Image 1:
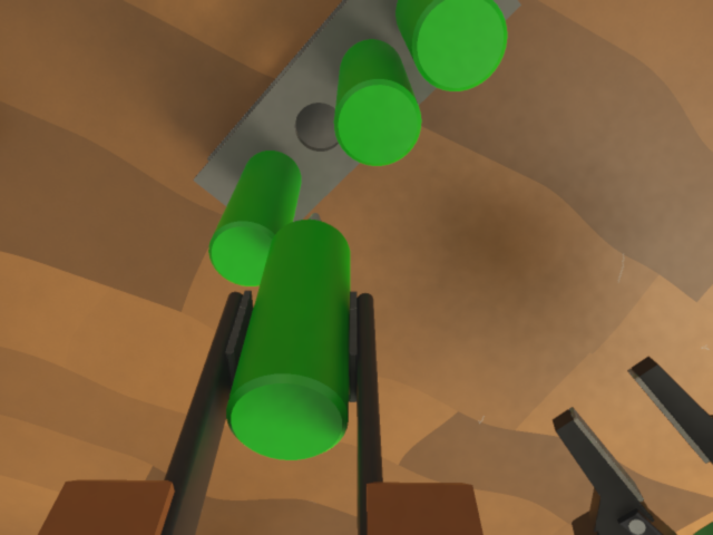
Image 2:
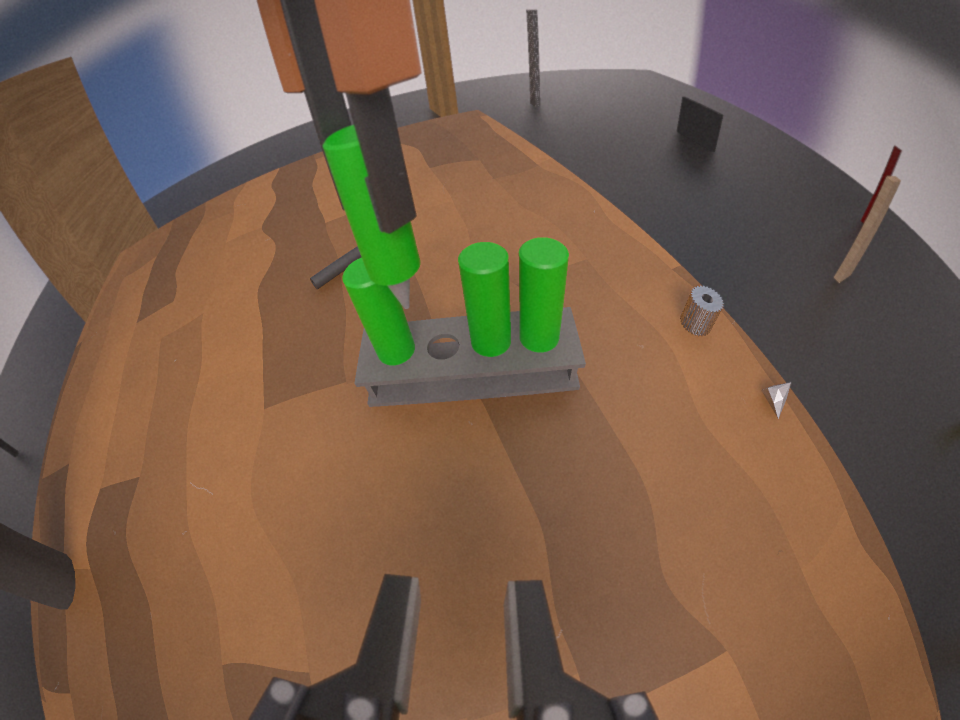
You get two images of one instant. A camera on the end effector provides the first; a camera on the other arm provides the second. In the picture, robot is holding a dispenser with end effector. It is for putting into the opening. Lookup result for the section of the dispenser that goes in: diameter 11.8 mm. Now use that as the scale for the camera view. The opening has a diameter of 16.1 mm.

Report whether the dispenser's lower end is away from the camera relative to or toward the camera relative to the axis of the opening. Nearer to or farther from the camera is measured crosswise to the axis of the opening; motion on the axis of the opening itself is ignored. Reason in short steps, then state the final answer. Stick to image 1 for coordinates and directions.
Image 1: leading end at [315, 216], opening at [319, 127]
Image 2: leading end at [406, 306], opening at [443, 346]
Let g be the gap along the axis, d the offset away from image 1's camera, and s the offset to the right in image 1
s ≈ 2.9 mm
In image 1 it looks 23.5 mm out along the axis: 0.3 g + 0.95 d - 0.03 s = 23.5
In image 2 it looks 19.1 mm out along the axis: 0.63 g - 0.29 d - 0.72 s = 19.1
Solving: g = 39.3 mm, d = 12.4 mm
=> Away

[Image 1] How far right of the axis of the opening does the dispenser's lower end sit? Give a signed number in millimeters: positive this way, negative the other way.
2.9
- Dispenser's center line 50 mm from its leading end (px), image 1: [299, 330]
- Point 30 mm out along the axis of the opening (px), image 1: [313, 160]
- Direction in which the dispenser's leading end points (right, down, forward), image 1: [0.00, -0.54, 0.84]
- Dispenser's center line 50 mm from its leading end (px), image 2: [373, 199]
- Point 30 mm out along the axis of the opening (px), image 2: [432, 303]
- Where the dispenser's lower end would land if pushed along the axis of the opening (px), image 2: [425, 363]
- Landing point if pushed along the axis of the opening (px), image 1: [322, 164]

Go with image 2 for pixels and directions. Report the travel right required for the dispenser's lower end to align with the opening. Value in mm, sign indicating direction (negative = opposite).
10.7
